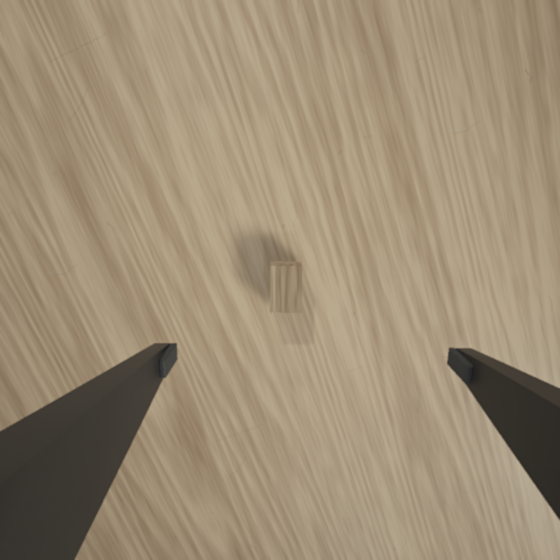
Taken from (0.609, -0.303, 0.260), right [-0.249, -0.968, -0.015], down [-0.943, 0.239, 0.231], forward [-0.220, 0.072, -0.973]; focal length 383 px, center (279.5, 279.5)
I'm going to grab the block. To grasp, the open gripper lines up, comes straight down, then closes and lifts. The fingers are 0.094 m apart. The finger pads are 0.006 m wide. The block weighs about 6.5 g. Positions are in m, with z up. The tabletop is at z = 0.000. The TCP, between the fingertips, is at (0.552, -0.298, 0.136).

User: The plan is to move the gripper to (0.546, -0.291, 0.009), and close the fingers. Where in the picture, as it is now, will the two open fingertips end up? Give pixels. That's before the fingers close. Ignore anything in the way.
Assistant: (221, 284) and (360, 286)

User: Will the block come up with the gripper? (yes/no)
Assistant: yes
